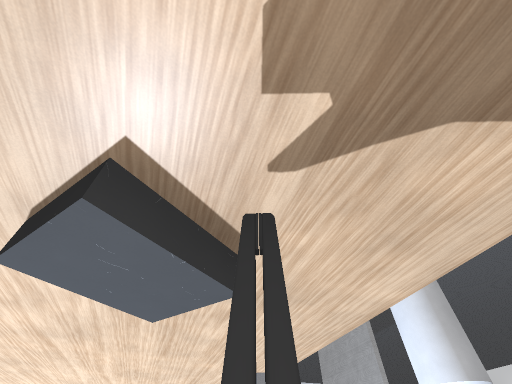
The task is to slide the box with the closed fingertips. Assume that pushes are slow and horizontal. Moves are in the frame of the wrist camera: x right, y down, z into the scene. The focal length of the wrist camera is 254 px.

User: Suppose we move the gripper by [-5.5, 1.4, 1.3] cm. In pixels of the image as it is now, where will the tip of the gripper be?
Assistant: [135, 244]

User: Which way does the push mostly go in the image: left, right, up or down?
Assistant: left

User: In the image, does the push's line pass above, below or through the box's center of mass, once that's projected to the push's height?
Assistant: Above it

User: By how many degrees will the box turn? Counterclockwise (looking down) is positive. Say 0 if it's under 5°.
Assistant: 14
